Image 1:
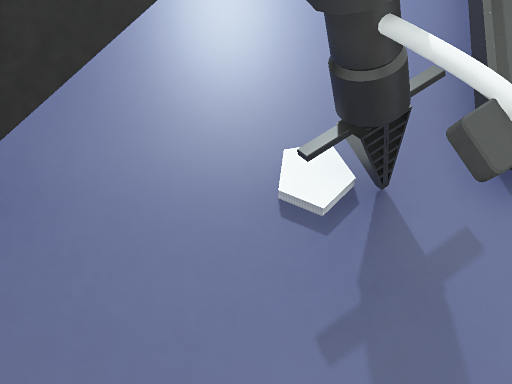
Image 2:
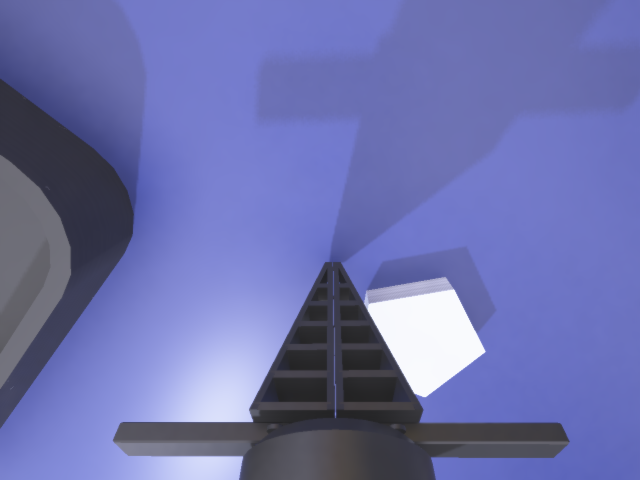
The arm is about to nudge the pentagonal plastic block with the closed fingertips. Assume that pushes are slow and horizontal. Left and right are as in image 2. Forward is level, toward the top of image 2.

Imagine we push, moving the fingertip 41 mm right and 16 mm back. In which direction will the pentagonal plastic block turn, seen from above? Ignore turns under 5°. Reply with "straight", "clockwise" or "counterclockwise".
clockwise

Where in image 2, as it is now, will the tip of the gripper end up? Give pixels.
(415, 298)

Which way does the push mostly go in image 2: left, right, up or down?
right

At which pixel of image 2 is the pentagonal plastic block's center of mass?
(414, 336)

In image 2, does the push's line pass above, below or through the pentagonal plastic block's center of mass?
Above it

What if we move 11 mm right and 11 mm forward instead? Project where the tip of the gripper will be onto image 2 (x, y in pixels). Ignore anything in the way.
(356, 246)
